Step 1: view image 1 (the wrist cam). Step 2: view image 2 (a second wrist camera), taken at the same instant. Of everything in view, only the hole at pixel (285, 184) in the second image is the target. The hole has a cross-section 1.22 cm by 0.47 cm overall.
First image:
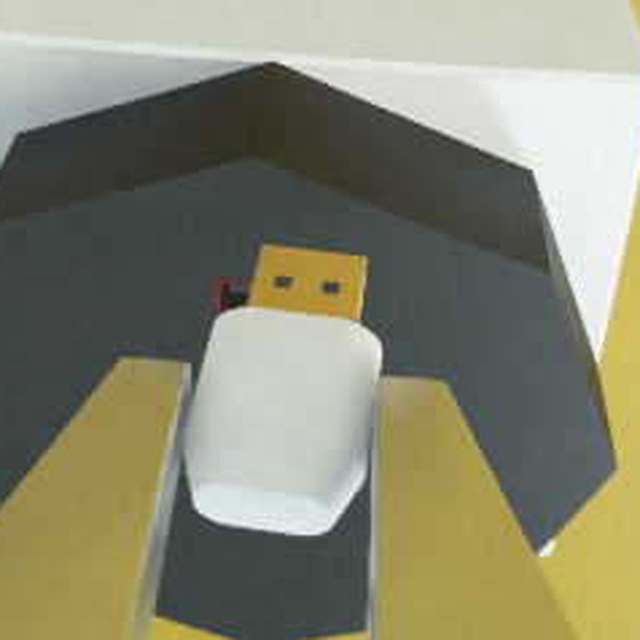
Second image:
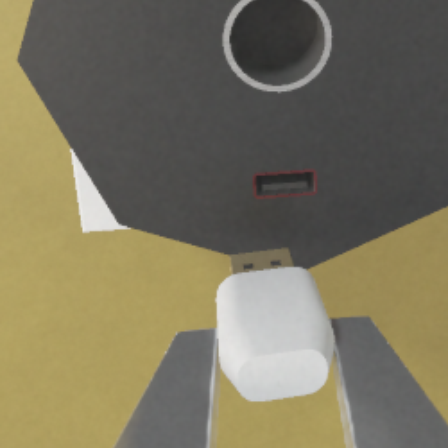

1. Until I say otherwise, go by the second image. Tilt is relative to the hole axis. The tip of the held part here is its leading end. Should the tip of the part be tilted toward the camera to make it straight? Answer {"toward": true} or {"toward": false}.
{"toward": true}
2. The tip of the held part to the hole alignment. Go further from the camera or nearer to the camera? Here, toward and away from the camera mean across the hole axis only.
Nearer
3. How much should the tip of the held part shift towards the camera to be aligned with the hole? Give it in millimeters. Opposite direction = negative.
12.6
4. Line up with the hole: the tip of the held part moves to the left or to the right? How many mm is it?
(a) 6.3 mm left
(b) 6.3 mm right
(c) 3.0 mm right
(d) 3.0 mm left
b
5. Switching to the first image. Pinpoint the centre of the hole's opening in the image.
[266, 299]
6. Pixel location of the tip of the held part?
[314, 262]
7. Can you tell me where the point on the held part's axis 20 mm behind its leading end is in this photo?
[285, 398]
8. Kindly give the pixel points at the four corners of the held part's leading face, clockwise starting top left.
[262, 242], [367, 255], [365, 282], [262, 269]
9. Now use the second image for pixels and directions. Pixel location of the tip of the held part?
[259, 261]
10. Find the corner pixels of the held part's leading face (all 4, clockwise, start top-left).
[229, 254], [288, 247], [289, 268], [230, 275]
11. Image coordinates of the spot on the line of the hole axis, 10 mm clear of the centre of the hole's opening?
[288, 208]
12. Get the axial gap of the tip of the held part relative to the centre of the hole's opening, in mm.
7.5
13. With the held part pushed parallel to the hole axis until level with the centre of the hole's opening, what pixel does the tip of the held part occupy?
[259, 239]
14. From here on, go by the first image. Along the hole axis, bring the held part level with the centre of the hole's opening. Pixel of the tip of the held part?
[317, 223]
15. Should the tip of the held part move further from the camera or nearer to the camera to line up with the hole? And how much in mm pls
13.1 mm further
